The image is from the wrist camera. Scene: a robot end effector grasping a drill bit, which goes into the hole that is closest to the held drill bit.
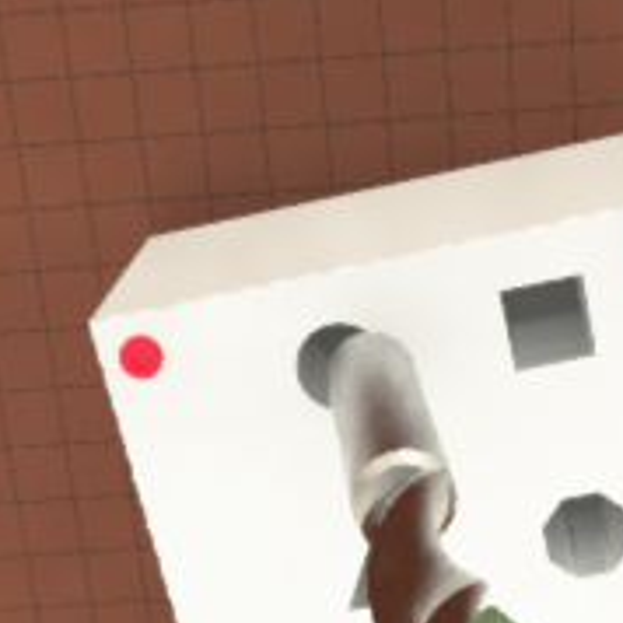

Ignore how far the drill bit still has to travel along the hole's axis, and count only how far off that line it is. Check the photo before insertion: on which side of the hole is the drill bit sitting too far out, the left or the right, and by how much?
The right, 3.9 mm
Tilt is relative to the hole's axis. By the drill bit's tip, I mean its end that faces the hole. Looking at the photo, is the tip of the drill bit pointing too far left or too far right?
It's pointing too far left.
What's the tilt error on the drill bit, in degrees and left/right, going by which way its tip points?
6° left
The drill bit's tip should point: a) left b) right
b
